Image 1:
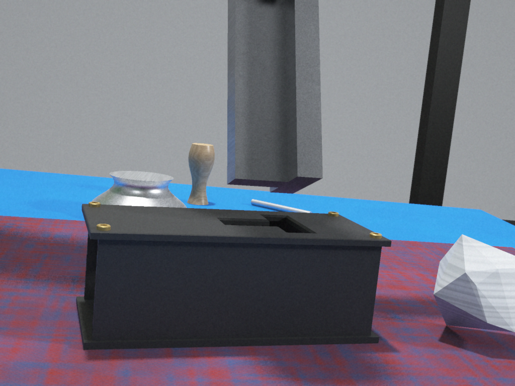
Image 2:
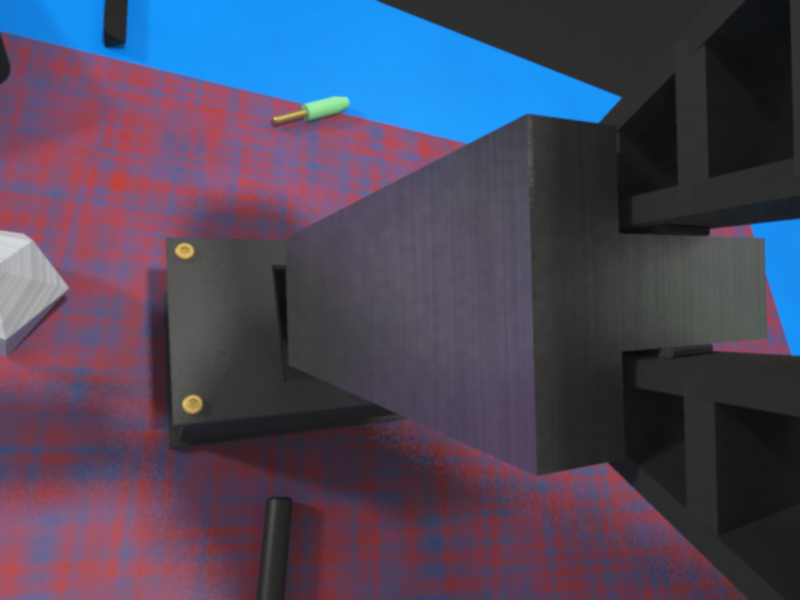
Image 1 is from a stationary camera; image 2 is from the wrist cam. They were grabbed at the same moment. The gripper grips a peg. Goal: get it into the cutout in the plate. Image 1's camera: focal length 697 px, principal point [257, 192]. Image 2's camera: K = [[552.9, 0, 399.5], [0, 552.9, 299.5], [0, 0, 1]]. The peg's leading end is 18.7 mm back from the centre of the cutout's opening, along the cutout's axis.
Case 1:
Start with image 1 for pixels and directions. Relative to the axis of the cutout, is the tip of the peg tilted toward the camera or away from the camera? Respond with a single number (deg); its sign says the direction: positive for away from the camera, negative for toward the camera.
-20
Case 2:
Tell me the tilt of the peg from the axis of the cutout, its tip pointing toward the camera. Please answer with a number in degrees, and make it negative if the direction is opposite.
20
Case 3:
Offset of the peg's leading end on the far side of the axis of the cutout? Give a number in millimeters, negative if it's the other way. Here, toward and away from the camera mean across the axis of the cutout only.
0.8
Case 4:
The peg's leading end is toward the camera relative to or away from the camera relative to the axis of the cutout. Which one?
Away
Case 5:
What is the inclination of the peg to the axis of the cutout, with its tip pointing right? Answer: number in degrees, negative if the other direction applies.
6
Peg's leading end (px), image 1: [269, 184]
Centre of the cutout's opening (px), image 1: [261, 222]
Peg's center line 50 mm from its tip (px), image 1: [268, 83]
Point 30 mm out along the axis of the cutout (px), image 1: [268, 160]
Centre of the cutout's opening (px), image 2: [336, 319]
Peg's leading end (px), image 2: [347, 299]
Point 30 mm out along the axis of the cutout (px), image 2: [365, 285]
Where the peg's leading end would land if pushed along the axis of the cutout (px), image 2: [331, 319]
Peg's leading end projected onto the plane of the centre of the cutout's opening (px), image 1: [265, 222]
